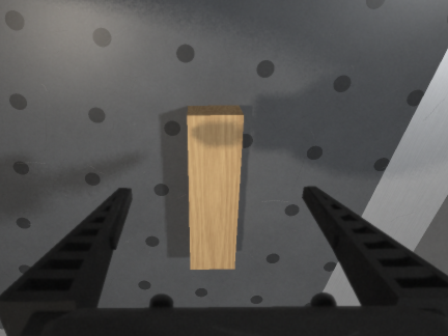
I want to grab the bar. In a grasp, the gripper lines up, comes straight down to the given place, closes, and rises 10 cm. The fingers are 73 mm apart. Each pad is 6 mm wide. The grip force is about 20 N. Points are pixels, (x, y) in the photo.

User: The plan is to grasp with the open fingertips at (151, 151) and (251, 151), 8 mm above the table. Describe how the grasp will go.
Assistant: It's held firmly, and lifts cleanly.
